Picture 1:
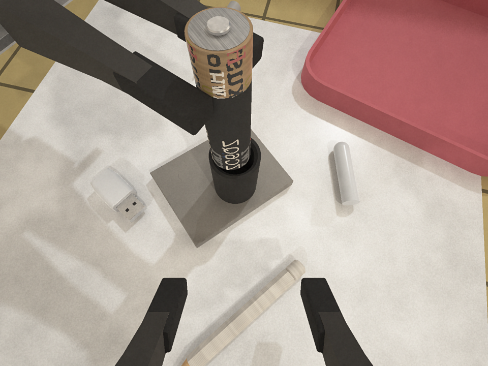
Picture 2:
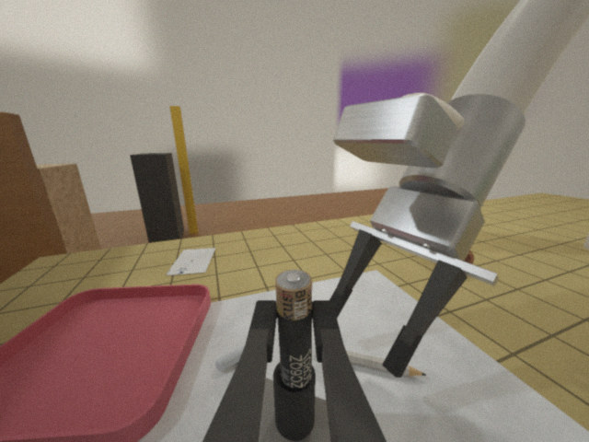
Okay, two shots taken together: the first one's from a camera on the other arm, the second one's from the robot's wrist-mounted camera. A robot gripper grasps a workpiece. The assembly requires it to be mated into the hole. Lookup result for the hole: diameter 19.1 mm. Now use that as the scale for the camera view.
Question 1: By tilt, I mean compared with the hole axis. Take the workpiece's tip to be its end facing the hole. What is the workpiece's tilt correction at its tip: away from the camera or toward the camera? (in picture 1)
The tip needs 2° away from the camera.

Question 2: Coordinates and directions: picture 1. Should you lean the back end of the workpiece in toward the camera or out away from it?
toward

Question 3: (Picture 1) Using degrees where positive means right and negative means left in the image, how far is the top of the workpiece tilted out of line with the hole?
-2°

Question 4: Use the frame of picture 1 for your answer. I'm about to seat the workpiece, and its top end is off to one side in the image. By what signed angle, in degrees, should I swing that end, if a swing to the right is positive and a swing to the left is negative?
2°

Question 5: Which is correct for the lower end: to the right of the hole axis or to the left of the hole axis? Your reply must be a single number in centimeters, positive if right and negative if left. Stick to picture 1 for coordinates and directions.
-0.18

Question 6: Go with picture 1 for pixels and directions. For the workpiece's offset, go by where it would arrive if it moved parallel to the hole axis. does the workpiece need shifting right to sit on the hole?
yes
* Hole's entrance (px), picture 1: [234, 155]
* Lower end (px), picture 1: [231, 153]
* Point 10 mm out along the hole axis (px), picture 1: [234, 144]
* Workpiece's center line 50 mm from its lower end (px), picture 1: [223, 71]
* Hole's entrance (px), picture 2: [294, 374]
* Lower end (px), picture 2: [296, 373]
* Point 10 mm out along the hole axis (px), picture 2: [294, 361]
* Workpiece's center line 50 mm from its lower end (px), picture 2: [294, 303]
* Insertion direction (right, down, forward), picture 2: [0.01, 0.95, 0.31]
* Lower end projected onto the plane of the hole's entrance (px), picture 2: [296, 376]
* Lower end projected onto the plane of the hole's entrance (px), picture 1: [231, 155]
